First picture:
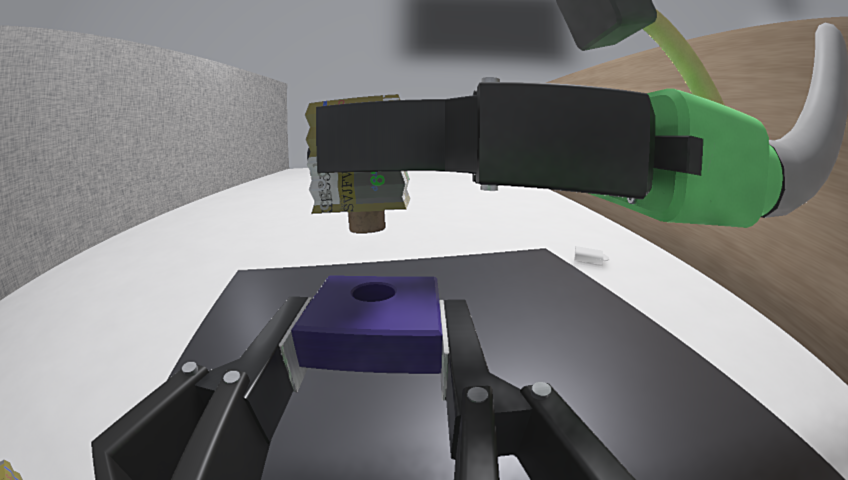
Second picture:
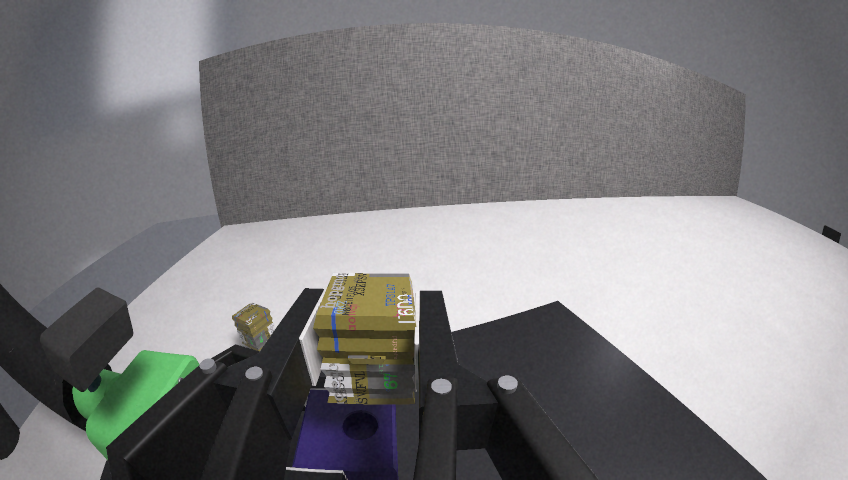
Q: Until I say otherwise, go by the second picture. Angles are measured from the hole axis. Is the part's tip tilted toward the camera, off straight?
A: Yes.

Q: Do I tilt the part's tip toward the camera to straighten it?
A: No.

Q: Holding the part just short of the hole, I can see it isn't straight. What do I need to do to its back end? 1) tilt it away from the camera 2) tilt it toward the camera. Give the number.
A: 2

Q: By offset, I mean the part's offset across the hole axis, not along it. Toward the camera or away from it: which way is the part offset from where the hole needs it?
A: Away

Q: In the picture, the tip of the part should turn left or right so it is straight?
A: right

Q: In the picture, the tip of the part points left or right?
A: left

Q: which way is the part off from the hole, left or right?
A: right

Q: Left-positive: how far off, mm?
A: -9 mm

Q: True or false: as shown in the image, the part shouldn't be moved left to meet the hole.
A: False
